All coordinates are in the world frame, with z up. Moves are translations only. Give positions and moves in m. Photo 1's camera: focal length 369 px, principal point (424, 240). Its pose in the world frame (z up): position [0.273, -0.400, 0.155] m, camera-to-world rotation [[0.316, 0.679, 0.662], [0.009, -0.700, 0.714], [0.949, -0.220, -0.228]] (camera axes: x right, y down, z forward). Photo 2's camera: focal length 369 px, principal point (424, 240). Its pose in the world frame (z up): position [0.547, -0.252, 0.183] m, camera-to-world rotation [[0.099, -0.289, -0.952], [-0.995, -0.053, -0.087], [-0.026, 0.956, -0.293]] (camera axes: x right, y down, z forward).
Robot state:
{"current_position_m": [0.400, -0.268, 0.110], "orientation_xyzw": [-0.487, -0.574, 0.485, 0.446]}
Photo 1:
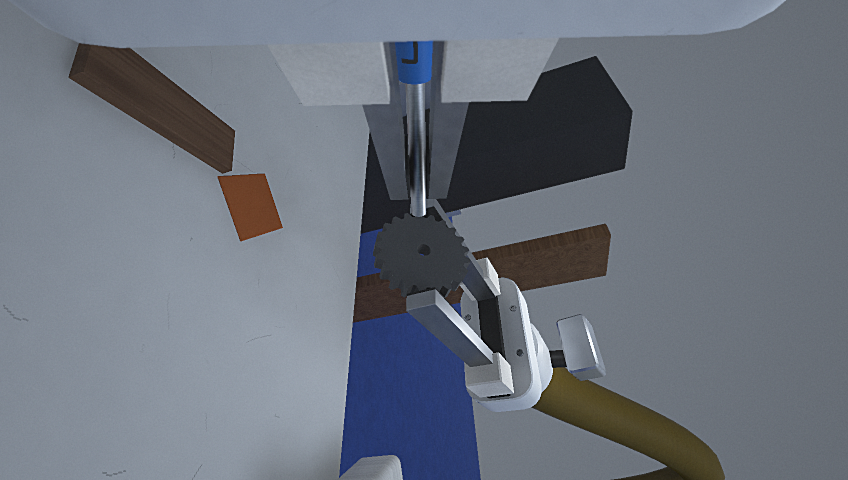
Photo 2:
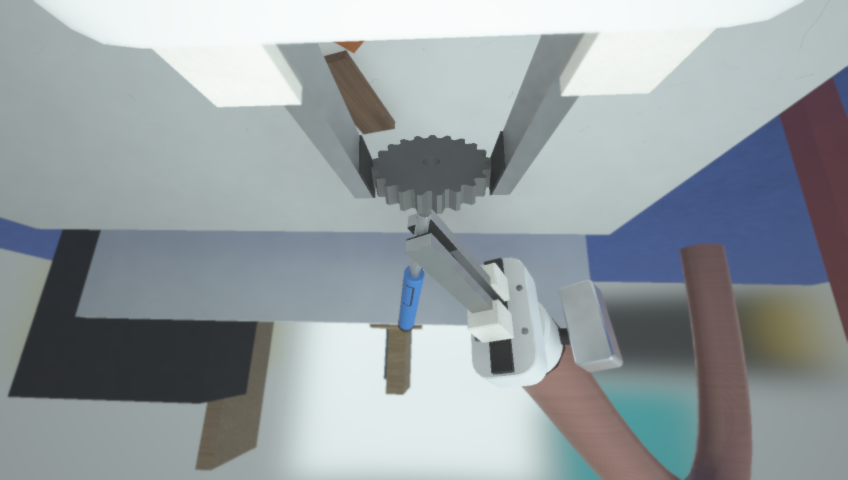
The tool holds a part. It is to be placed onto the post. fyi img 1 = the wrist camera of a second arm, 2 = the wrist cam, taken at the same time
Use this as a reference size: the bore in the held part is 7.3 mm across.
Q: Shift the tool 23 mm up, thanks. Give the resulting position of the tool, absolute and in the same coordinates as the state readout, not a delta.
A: [0.400, -0.268, 0.133]

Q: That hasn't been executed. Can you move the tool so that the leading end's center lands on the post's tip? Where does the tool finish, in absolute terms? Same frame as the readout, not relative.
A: [0.376, -0.267, 0.116]
